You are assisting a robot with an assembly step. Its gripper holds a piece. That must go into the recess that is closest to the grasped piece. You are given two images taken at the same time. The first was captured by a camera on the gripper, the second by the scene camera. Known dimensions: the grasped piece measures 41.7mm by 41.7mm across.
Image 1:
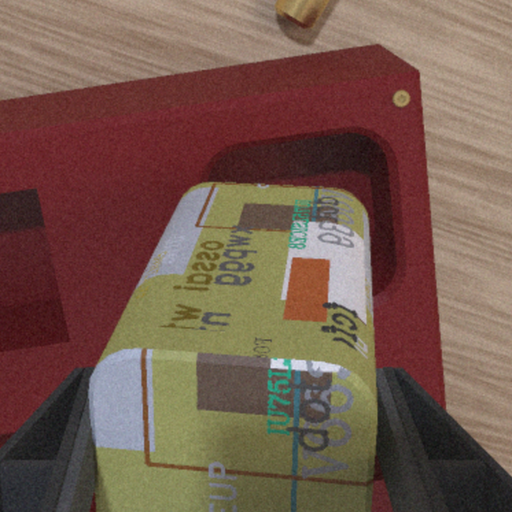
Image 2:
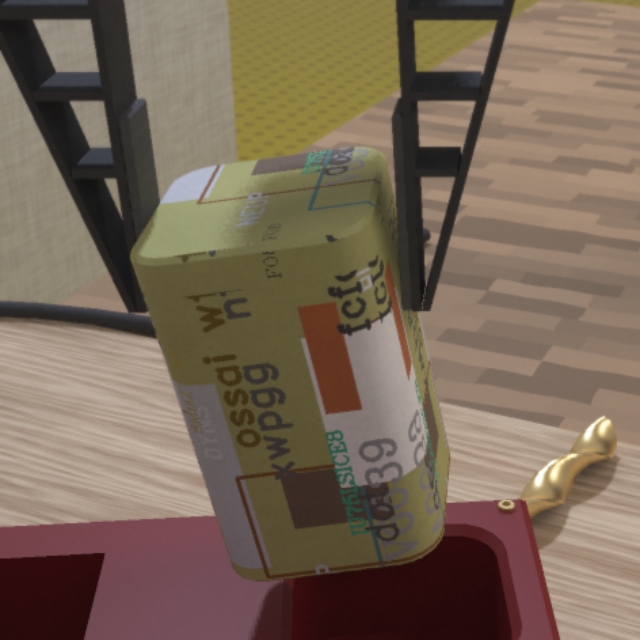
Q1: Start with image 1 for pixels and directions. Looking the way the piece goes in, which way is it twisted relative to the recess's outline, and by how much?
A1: Clockwise, 8°
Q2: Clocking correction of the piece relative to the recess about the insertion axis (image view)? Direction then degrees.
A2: CCW 8 deg
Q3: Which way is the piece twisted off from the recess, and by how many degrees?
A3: Clockwise, 8°
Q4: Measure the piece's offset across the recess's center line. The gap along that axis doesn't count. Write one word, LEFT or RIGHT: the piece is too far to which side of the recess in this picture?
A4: LEFT
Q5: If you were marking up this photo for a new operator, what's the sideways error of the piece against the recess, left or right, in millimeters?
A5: Left, 10.4 mm
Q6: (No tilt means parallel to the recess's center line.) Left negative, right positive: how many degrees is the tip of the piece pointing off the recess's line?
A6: 11°
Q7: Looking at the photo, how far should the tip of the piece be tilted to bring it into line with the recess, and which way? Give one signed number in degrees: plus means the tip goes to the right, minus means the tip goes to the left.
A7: -11°
